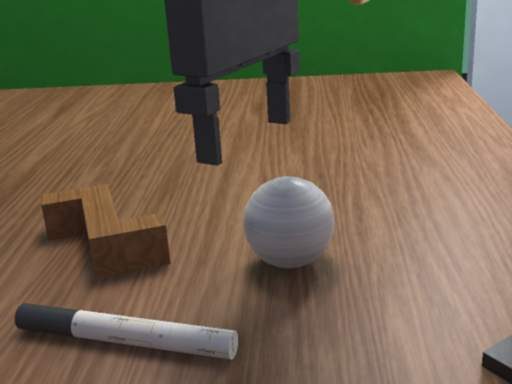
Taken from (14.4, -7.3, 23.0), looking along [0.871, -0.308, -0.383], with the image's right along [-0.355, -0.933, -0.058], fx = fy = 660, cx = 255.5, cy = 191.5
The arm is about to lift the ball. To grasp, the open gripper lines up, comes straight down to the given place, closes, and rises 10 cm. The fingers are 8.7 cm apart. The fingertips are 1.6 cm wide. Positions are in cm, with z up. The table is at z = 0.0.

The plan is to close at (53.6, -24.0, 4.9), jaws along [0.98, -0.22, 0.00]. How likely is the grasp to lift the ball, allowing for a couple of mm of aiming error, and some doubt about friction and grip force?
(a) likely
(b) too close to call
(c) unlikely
b
